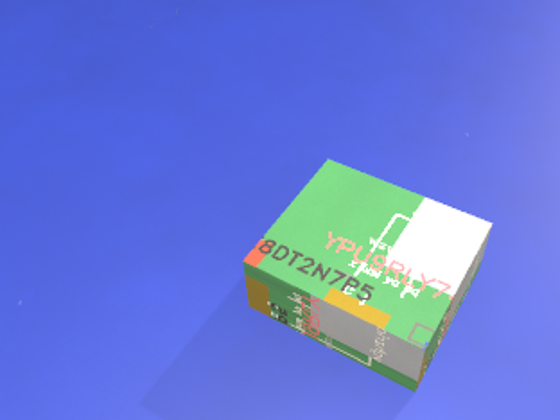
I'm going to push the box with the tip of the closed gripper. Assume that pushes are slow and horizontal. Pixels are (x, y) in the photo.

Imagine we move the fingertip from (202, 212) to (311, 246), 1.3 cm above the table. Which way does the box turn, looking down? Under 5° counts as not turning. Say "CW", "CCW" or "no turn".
no turn

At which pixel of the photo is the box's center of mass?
(368, 265)

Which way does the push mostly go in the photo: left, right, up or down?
right
